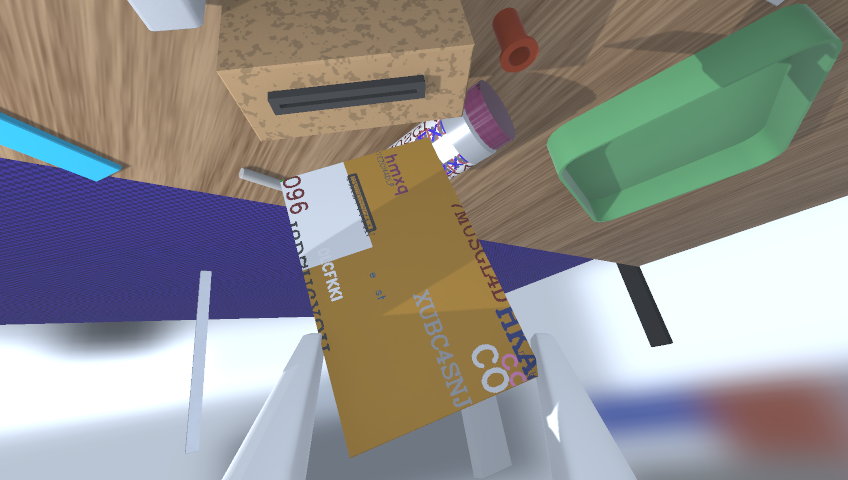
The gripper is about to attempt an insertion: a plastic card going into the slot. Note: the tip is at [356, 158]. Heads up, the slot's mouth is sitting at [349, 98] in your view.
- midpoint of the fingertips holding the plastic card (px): [428, 336]
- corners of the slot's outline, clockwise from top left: [280, 104], [416, 89], [416, 92], [281, 108]
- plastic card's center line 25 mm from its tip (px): [378, 217]
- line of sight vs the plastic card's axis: 52.0°
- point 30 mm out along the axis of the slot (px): [356, 159]
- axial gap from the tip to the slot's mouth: 33 mm
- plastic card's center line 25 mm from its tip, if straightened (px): [364, 221]
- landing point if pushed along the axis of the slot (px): [348, 89]

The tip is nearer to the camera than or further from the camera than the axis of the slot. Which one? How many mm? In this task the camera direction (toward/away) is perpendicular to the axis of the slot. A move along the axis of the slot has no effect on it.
5 mm nearer

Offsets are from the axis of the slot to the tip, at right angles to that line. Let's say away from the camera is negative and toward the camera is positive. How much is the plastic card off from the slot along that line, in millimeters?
+5 mm

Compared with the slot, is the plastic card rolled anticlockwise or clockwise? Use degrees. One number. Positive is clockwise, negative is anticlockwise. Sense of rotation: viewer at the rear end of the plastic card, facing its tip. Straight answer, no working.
0.0

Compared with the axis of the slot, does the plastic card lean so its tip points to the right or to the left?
left

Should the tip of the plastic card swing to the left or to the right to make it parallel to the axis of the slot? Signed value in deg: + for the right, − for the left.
+10.9

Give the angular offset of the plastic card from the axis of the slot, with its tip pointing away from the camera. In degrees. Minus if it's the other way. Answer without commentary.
+1.6

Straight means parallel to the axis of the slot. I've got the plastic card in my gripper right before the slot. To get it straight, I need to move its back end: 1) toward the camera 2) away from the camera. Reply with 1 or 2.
2
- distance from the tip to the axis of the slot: 5 mm
